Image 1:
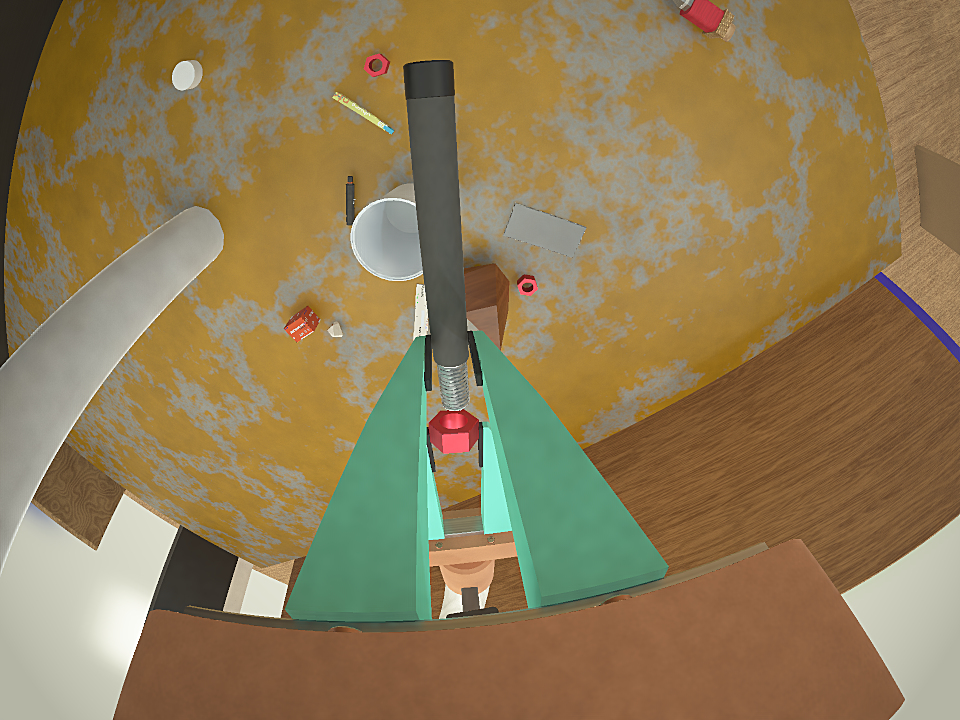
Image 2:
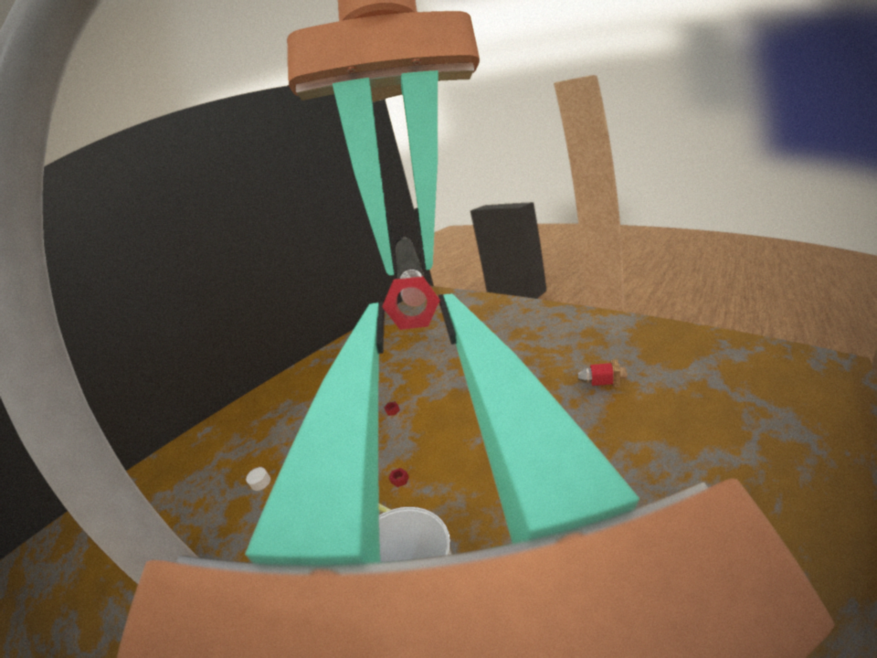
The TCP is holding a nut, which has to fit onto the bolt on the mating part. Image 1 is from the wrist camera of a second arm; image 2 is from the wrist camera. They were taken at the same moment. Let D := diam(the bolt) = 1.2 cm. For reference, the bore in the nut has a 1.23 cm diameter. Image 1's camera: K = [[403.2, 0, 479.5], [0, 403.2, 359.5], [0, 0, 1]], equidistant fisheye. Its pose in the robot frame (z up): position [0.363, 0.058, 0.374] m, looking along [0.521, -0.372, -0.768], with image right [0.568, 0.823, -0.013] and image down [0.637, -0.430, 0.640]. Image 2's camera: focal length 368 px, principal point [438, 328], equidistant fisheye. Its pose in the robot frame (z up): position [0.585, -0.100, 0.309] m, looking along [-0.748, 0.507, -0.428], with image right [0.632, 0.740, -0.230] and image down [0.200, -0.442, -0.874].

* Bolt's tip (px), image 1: [455, 402]
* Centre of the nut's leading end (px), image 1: [453, 420]
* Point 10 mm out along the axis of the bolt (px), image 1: [457, 418]
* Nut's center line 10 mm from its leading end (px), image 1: [454, 439]
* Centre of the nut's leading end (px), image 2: [411, 301]
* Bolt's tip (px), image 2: [414, 294]
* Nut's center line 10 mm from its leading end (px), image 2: [411, 303]
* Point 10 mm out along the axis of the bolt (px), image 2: [416, 301]
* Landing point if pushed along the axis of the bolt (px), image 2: [410, 293]
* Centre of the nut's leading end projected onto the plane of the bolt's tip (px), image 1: [451, 403]
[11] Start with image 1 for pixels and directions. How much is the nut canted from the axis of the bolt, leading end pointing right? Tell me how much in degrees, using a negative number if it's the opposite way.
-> 3
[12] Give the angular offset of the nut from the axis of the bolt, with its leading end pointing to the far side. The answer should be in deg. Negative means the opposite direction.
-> 13
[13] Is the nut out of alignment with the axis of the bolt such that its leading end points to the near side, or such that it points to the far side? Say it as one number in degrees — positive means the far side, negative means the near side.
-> 13
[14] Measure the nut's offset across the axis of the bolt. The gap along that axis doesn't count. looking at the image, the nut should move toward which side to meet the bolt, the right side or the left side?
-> the right side
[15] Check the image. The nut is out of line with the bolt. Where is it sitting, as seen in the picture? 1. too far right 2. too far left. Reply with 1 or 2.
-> 2
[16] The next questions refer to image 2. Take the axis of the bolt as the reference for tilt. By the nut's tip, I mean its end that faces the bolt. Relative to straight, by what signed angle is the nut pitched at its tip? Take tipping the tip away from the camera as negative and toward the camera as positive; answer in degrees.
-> -14°
